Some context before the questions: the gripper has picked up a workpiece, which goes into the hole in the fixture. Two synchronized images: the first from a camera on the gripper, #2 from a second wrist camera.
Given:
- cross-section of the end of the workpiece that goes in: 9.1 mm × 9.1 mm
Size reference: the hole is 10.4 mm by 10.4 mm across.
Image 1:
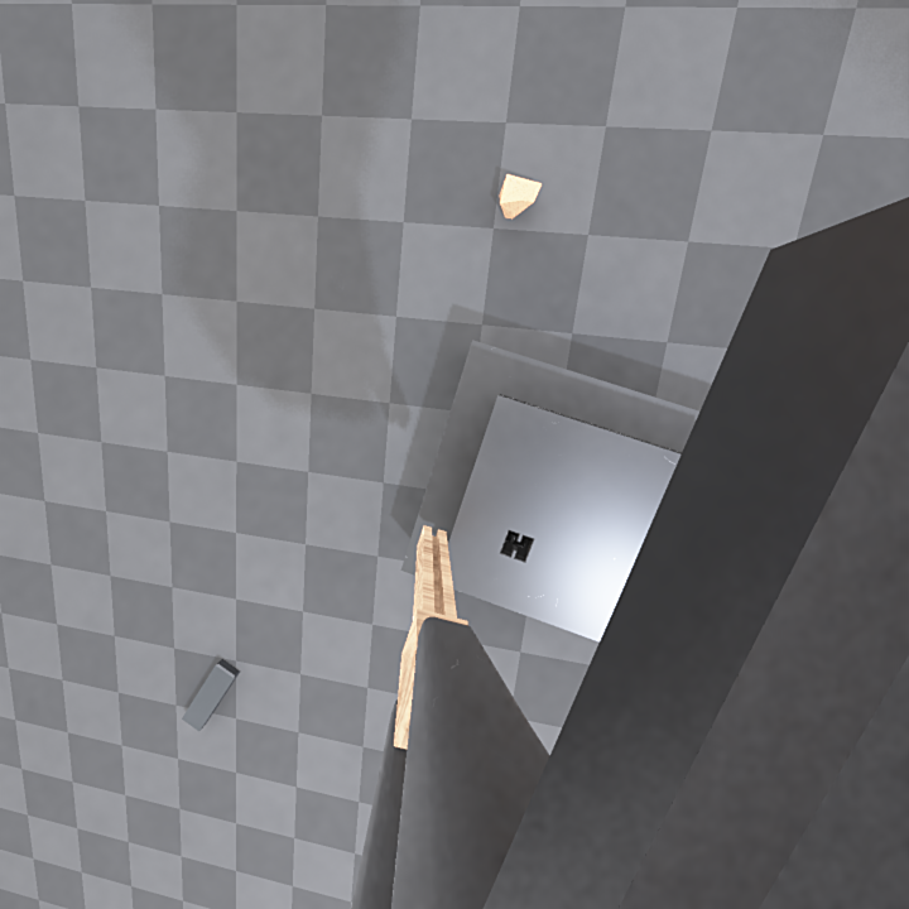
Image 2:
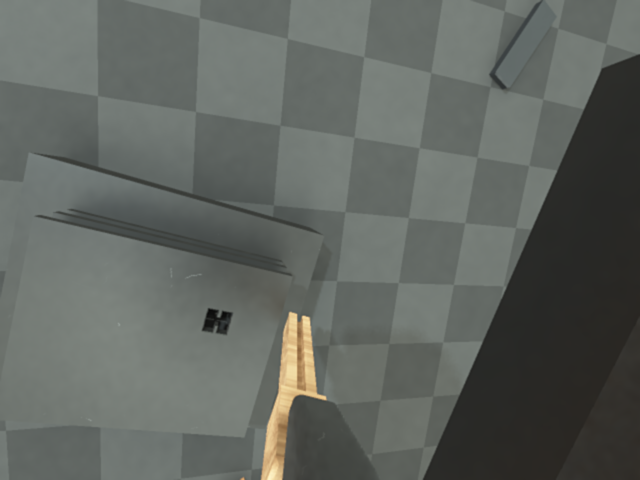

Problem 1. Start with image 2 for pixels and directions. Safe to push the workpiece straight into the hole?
No. Tilt the workpiece's tail end 11 degrees right and 3 degrees to the far side, pivoting on its tip. Move the workpiece 33 mm left and 9 mm to the near side. Then push it straight in.
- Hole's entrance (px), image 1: (516, 546)
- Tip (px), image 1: (431, 538)
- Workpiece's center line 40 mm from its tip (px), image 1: (433, 593)
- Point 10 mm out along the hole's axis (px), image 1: (517, 557)
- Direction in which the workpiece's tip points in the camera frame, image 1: [-0.07, -0.19, 0.98]
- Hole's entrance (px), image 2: (217, 322)
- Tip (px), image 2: (296, 323)
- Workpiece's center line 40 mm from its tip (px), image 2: (296, 372)
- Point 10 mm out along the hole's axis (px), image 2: (217, 332)
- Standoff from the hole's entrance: 4 mm
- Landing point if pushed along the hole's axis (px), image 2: (294, 320)
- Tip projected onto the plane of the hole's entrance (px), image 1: (433, 534)
